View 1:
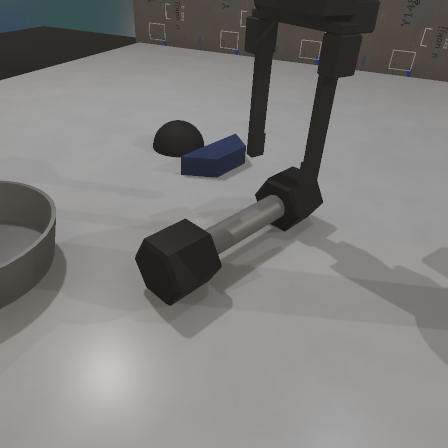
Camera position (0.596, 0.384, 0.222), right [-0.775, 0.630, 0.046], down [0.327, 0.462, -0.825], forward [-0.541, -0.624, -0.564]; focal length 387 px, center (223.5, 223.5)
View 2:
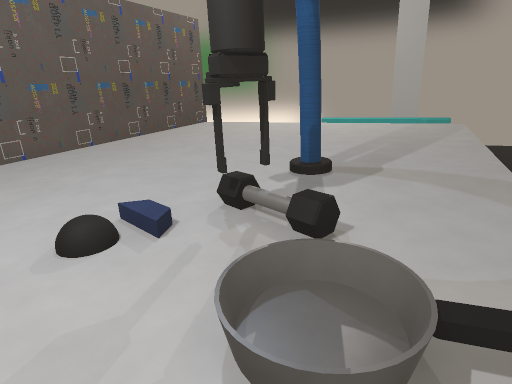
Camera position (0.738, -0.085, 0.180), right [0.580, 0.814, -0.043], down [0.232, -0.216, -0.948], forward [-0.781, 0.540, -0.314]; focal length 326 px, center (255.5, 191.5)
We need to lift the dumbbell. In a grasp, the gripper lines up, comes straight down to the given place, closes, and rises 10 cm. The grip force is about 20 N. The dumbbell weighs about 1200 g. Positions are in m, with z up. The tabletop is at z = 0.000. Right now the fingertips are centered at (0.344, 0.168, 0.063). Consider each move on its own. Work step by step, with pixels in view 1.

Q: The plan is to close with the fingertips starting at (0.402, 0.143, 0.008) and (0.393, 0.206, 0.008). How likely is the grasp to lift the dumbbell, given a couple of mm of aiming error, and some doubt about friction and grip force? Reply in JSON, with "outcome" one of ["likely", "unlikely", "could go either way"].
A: Open fingertips: (212, 226) and (264, 255)
Their height above the table: 0.008 m
Way in: clear.
The fingers overlap it by 0.029 m from their tips.
Width at the pads: 0.024 m
Once gripped, the pads press on it head-on.
Weight: about 1200 g
Center of mass: (240, 225), 0.001 m horizontally from the middle of where it's gripped
The pads can hold that.
Answer: {"outcome": "likely"}

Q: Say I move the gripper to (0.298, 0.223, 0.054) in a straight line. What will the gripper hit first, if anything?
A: Path of the gripper's tip: (279, 169) to (355, 188)
Height above the table: 0.063 m to 0.054 m
Nothing is in the way.
Answer: Nothing

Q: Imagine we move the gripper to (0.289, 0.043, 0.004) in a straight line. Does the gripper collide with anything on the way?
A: Path of the gripper's tip: (279, 169) to (234, 163)
Height above the table: 0.063 m to 0.004 m
After 0.036 m, a finger hits the dumbbell at (293, 179).
Answer: Yes
